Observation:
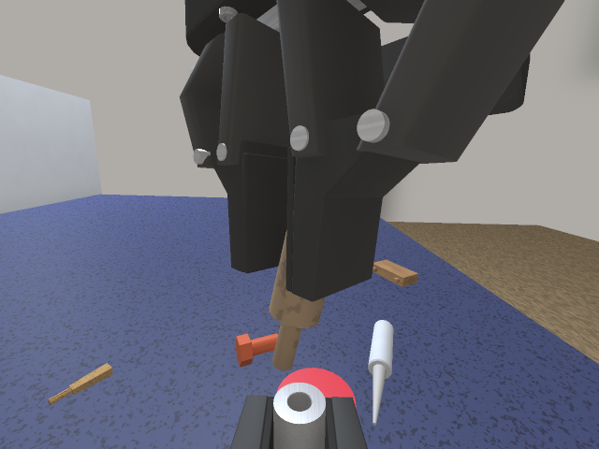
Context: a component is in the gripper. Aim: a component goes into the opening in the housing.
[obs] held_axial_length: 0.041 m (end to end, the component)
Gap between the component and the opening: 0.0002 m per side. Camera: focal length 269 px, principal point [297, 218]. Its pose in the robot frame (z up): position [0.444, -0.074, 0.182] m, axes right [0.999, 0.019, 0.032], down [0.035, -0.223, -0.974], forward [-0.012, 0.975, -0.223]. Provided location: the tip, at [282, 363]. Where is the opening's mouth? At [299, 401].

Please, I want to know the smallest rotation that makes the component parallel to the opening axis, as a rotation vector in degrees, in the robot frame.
[-1, -12, 1]

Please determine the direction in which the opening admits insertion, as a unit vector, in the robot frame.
[0.03, -0.11, -0.99]

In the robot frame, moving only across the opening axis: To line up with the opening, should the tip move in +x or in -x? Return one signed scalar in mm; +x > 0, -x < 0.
5.3

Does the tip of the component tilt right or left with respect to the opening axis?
Left

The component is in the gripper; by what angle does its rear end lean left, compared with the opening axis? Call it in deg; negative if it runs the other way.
-12

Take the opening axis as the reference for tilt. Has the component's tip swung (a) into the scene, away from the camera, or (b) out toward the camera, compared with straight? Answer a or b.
a

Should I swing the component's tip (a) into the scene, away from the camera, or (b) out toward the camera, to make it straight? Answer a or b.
b

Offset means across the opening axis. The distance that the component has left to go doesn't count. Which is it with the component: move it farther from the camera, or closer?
Move it closer to the camera, 5.1 mm.

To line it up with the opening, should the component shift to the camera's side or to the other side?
the camera's side

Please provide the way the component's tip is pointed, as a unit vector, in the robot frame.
[-0.19, -0.09, -0.98]

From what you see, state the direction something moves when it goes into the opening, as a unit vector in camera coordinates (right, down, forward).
[-0.01, 0.99, 0.12]

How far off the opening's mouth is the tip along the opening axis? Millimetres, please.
8.0 mm

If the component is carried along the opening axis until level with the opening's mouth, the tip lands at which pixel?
[282, 388]

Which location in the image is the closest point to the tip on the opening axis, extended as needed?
[299, 375]

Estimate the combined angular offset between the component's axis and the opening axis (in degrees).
12°
